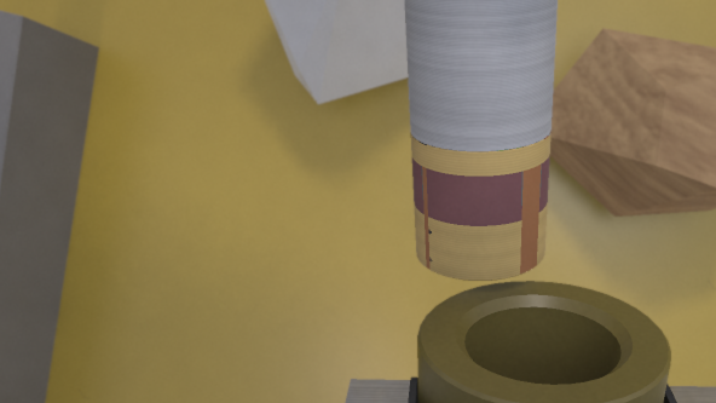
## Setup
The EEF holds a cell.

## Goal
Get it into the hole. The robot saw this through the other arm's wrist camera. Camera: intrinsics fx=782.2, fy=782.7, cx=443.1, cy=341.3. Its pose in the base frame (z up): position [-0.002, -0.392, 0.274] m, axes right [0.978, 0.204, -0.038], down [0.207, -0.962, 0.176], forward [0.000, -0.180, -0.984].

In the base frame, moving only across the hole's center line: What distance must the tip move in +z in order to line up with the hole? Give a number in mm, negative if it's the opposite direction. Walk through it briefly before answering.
Move right ≈ 8.9 mm, along [0.99, 0.15, 0.05]
Move away from the camera ≈ -18.6 mm, along [-0.01, 0.36, -0.93]
z: 8.9 × 0.05 + -18.6 × -0.93 = 17.7 mm
Final answer: +17.7

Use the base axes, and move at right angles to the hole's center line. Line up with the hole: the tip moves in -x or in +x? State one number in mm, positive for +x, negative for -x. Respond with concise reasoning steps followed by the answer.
Move right ≈ 8.9 mm, along [0.99, 0.15, 0.05]
Move away from the camera ≈ -18.6 mm, along [-0.01, 0.36, -0.93]
x: 8.9 × 0.99 + -18.6 × -0.01 = 9.0 mm
Final answer: +9.0

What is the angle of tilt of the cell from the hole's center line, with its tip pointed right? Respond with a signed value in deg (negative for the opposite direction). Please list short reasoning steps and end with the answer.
Tip at [480, 252]
30 mm back along its center line: [480, 30]
If it were straight, that would be at [490, 28]
The difference has a component of 9.1 px left
At about 8.16 px/mm, that's 9.1 / 8.16 = 1.1 mm
Its back end leans asin(1.1 / 30) = 2° that way, so its tip points right
Final answer: +2

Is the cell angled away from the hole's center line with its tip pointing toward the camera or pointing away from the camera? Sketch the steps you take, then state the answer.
Tip at [480, 252]
30 mm back along its center line: [480, 30]
If it were straight, that would be at [490, 28]
The difference has a component of 1.4 px toward the camera
At about 1.44 px/mm, that's 1.4 / 1.44 = 1.0 mm
Its back end leans asin(1.0 / 30) = 2° that way, so its tip points away from the camera
Final answer: Away

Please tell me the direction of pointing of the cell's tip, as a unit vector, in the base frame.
[0.20, -0.90, -0.38]

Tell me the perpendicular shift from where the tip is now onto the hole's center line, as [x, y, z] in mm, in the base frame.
[8.9, -5.2, 17.8]

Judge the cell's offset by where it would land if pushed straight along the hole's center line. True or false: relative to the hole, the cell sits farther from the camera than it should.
True

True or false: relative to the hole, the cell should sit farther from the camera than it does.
False

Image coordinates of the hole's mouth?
[543, 335]

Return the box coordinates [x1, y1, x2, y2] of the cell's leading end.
[416, 226, 544, 282]

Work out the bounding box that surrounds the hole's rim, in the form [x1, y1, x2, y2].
[465, 299, 622, 378]

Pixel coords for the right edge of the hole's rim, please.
[622, 340]

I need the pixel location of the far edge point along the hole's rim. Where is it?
[542, 299]

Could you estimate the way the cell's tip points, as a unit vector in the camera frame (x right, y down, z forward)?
[0.02, 0.84, 0.54]

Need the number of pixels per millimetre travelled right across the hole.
8.2

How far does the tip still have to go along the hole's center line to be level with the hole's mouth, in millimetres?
2.2 mm

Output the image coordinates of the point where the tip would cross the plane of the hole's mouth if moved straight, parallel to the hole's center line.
[479, 266]
